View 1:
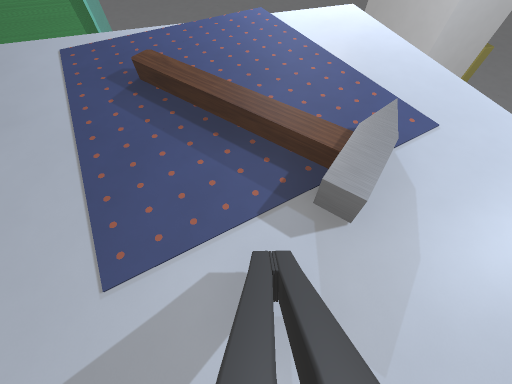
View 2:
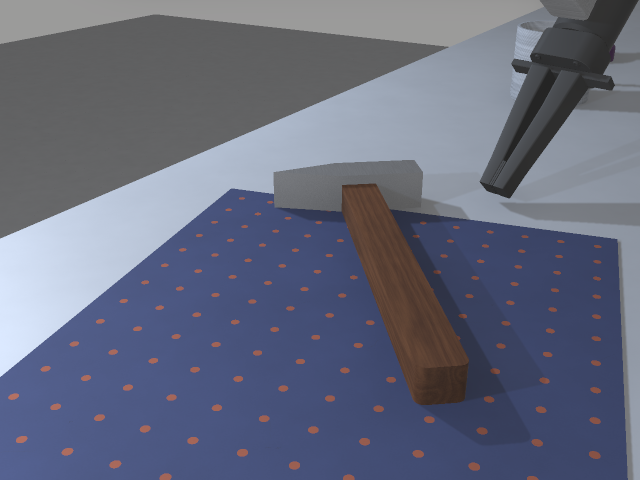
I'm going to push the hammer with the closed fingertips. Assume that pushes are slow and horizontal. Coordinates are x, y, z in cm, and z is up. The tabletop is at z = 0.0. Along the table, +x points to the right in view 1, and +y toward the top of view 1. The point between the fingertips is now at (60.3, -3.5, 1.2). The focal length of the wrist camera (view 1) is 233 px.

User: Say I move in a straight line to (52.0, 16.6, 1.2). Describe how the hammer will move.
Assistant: It slides, and turns clockwise by about 10° (seen from above).
